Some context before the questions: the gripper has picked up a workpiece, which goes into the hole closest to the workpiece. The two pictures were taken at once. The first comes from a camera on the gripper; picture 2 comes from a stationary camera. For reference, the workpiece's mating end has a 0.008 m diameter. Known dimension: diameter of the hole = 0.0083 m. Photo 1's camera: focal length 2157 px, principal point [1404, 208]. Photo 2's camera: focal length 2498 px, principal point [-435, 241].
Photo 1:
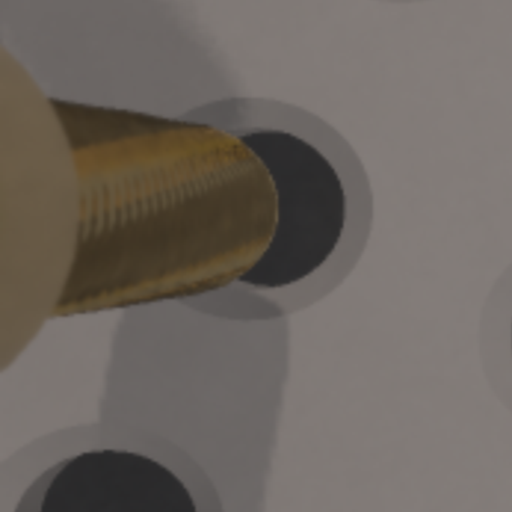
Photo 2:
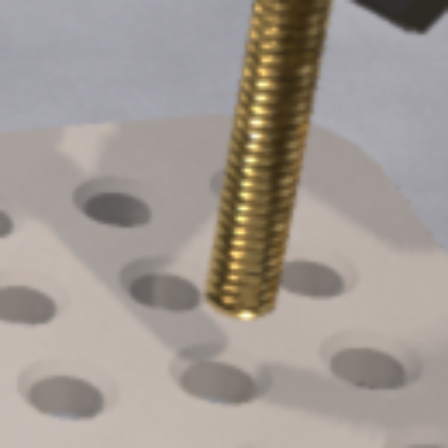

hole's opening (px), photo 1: [250, 208]
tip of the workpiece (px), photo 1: [187, 208]
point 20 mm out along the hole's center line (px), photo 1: [159, 208]
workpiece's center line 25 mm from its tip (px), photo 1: [32, 208]
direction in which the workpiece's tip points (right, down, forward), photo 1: [-0.32, 0.00, 0.95]
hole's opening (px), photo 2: [220, 373]
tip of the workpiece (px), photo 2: [239, 300]
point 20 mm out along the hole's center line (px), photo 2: [246, 225]
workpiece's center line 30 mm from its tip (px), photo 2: [281, 64]
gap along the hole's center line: 9.8 mm
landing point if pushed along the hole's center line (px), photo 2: [226, 370]
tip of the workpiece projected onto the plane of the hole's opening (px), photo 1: [229, 208]
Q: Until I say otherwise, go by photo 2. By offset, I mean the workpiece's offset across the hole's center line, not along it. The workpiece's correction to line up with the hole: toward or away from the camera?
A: Toward
